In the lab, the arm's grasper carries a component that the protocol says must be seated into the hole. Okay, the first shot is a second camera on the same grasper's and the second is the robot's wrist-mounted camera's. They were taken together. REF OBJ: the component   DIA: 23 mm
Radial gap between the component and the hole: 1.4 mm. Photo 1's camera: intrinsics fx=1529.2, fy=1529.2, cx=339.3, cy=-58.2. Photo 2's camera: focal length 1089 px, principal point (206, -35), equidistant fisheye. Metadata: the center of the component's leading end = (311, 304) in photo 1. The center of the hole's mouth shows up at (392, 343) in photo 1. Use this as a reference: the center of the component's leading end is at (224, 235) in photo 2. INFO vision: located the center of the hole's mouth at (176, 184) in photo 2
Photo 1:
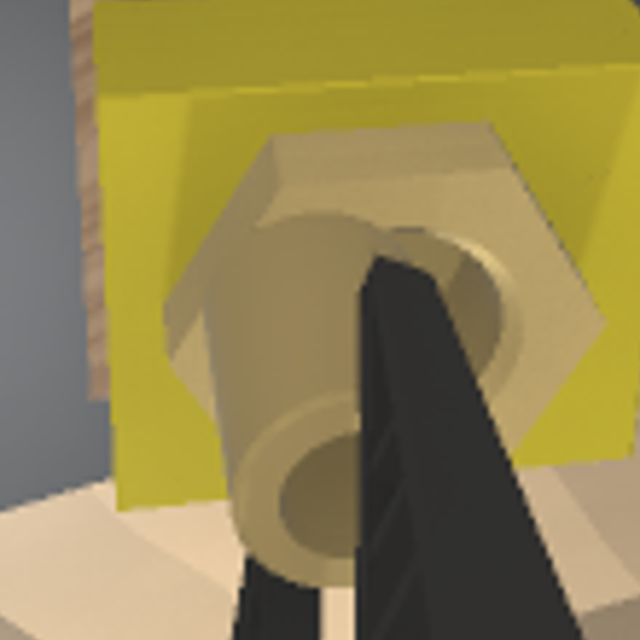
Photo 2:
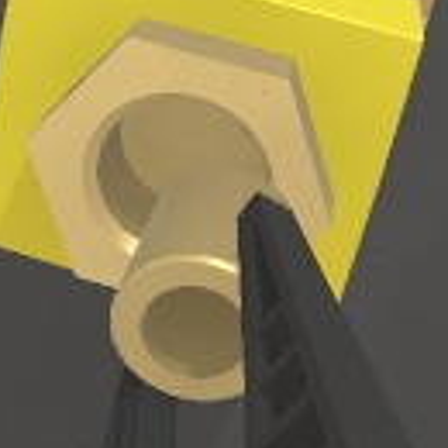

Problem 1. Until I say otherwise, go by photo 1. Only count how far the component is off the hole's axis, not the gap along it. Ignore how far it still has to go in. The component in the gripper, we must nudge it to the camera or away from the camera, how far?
Away from the camera, 8 mm.
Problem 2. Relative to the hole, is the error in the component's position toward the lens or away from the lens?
Toward the lens
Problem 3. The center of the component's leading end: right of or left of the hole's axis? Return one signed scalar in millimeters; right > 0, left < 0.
-7
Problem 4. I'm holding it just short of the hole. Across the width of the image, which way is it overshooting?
To the left.
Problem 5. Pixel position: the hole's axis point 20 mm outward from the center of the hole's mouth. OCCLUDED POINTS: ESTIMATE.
(433, 473)
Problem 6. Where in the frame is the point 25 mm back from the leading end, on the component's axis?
(352, 470)
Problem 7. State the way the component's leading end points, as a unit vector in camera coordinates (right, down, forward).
[-0.17, -0.39, 0.91]
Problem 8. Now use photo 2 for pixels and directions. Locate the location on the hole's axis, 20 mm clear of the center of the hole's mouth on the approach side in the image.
(150, 245)
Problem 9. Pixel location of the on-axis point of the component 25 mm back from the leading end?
(198, 320)
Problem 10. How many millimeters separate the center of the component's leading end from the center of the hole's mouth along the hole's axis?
0 mm
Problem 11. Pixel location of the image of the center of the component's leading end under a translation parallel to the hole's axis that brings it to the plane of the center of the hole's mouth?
(224, 234)
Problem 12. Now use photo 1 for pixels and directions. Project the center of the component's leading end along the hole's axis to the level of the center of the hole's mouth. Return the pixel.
(311, 304)
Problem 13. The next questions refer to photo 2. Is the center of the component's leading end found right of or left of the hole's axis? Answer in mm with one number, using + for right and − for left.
9
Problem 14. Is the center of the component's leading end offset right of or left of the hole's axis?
right
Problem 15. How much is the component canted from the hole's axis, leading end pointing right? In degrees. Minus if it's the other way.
0
